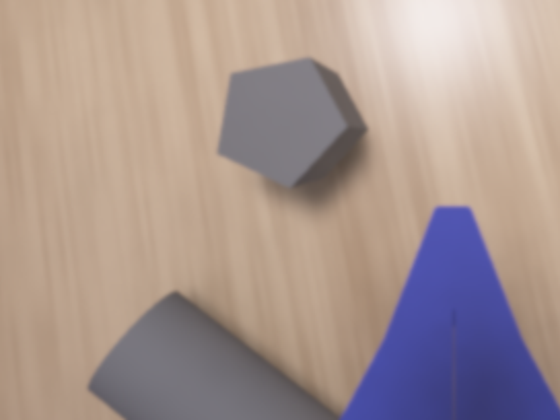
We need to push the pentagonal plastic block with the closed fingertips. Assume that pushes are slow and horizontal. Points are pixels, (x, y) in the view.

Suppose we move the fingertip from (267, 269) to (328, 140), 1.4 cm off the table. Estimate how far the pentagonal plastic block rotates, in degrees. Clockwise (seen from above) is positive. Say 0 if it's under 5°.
-28
